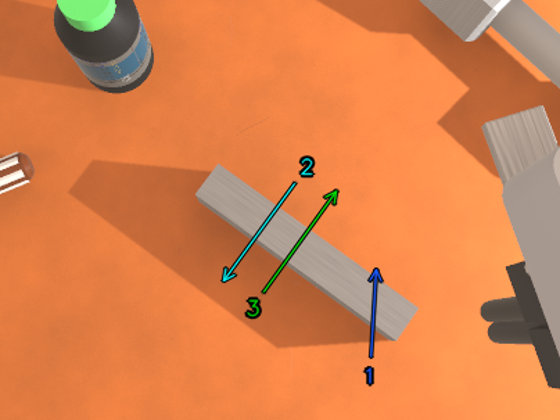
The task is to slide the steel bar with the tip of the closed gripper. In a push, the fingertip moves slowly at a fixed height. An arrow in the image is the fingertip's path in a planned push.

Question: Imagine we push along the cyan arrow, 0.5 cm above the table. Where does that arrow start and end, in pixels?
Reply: From [294, 183] to [223, 280]

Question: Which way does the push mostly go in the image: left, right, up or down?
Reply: down

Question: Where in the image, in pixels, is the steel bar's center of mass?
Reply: [304, 252]

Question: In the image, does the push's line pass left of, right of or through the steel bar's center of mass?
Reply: Left of it

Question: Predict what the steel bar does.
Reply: It slides, and turns counterclockwise by about 45° (seen from above).
